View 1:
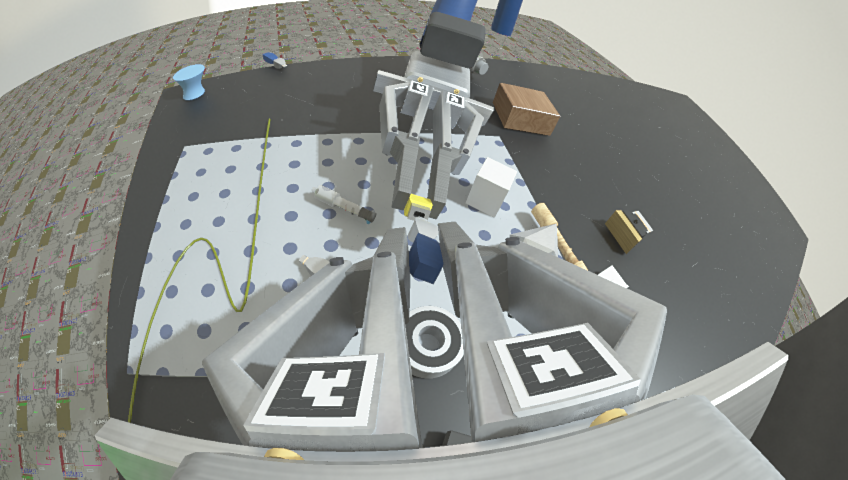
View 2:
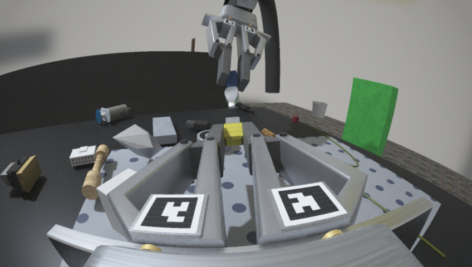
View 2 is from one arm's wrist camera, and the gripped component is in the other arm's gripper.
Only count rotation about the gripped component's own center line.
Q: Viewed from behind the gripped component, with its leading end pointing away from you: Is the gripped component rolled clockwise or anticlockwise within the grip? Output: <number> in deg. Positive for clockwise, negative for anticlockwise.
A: 31
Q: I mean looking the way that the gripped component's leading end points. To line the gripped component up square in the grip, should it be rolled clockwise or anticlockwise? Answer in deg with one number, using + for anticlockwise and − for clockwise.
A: 31
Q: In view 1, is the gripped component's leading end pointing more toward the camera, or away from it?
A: Away
